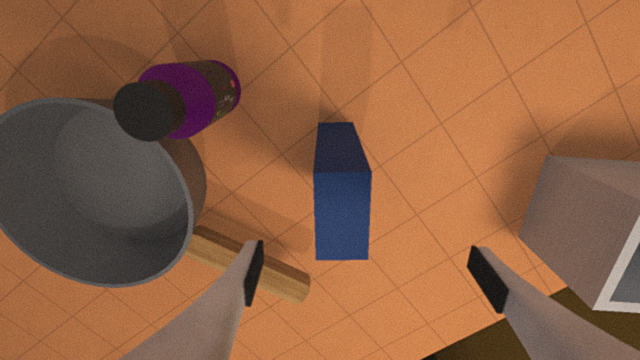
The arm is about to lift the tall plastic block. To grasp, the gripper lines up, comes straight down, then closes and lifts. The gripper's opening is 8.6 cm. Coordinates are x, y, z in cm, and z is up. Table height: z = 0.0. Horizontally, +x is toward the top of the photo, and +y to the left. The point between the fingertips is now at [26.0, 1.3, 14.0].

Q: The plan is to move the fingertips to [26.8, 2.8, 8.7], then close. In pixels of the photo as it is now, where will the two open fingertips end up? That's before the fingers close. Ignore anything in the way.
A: [253, 185] and [405, 188]

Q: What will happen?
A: It's held firmly, and lifts cleanly.

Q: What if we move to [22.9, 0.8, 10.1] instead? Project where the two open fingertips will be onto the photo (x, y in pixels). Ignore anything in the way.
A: [289, 257] and [440, 261]

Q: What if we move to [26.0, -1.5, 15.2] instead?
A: [330, 268] and [553, 274]

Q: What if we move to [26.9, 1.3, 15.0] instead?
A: [257, 246] and [483, 252]

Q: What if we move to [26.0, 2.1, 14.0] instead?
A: [245, 250] and [449, 255]

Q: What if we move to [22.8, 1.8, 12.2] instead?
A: [266, 283] and [434, 287]

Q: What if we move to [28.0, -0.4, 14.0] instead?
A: [305, 209] and [521, 215]
